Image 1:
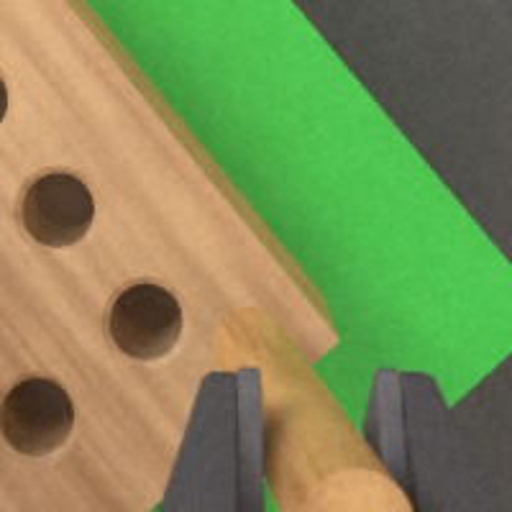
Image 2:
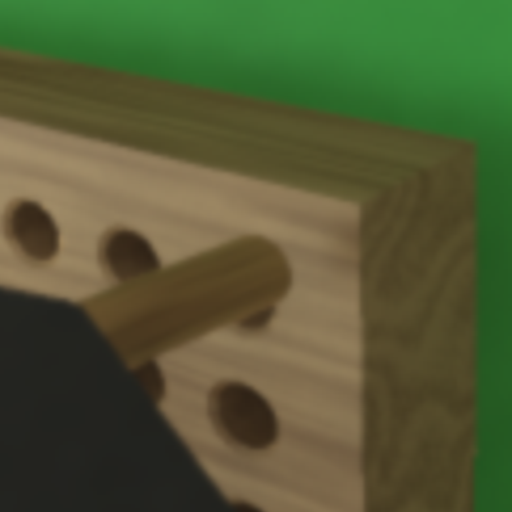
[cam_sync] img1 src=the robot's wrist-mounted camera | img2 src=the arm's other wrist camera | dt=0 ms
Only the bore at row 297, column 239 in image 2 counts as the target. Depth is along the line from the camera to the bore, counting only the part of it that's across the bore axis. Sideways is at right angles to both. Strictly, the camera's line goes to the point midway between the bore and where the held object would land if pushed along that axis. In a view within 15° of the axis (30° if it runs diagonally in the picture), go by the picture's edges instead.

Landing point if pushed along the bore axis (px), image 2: (297, 248)
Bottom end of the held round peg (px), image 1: (249, 346)
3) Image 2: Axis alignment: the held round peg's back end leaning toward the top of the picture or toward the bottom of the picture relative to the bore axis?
Up
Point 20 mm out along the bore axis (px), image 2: (112, 368)
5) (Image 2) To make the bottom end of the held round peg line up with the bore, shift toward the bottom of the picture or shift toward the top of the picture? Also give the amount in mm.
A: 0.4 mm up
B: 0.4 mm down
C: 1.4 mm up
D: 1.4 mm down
D
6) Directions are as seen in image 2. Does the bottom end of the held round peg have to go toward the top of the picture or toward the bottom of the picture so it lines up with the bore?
Down
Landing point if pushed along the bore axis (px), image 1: (247, 329)
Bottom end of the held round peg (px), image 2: (258, 269)
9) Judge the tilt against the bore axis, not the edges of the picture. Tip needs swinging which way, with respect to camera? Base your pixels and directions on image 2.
Toward the camera.
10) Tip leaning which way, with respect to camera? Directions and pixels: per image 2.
Away from the camera.
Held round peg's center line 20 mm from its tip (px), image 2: (128, 324)
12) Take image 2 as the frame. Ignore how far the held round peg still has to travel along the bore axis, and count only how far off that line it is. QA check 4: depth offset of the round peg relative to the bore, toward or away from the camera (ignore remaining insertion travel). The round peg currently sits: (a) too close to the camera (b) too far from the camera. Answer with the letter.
a
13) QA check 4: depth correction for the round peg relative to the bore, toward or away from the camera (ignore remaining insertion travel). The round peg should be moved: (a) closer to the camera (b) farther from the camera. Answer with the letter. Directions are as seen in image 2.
b
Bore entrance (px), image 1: (145, 323)
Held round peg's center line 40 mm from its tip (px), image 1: (321, 473)
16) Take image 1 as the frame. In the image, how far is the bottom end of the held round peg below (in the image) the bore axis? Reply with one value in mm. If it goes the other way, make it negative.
0.6
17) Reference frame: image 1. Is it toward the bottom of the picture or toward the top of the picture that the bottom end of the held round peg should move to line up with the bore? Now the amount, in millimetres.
Up, 0.6 mm
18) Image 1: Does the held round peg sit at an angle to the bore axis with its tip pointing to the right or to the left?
Left
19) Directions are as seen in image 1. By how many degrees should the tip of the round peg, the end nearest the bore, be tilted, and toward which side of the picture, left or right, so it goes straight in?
5° to the right
